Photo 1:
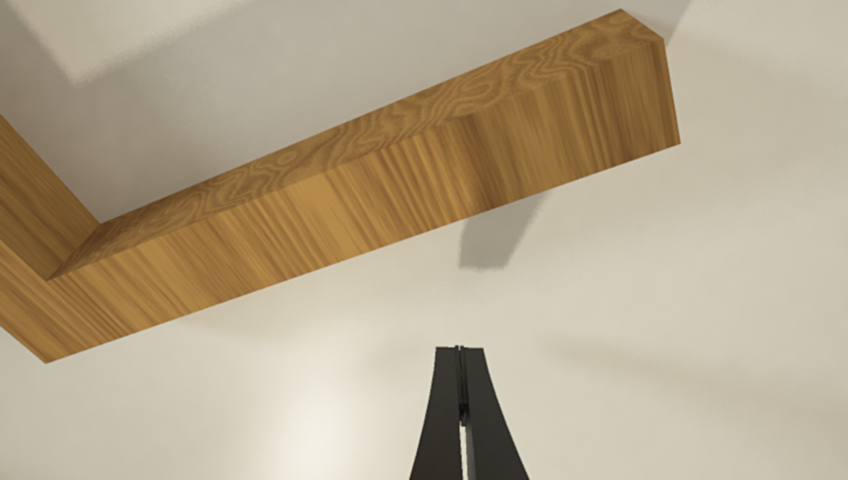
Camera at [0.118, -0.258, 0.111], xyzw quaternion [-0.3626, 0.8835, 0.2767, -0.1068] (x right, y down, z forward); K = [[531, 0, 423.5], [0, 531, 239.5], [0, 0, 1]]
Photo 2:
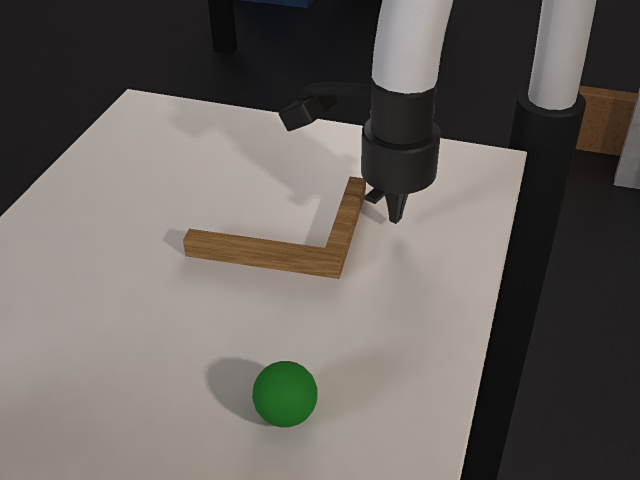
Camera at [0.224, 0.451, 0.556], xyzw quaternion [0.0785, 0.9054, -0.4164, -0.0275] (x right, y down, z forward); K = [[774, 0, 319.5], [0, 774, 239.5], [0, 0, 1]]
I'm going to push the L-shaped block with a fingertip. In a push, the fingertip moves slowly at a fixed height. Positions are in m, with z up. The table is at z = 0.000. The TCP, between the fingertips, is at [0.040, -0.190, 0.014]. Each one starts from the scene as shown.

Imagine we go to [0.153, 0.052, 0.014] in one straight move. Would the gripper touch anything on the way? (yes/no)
no

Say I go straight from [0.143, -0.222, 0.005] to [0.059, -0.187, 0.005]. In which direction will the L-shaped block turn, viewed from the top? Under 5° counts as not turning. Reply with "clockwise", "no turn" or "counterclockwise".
clockwise

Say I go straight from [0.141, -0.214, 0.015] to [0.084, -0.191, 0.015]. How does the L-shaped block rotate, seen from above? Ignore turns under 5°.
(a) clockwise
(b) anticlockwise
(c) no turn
a

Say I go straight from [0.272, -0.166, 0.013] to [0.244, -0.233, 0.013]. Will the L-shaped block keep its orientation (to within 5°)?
No

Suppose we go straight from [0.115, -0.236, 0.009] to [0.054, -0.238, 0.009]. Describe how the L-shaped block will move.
It slides, and turns clockwise by about 15° (seen from above).

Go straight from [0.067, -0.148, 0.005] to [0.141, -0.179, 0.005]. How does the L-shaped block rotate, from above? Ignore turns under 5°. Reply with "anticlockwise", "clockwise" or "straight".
straight
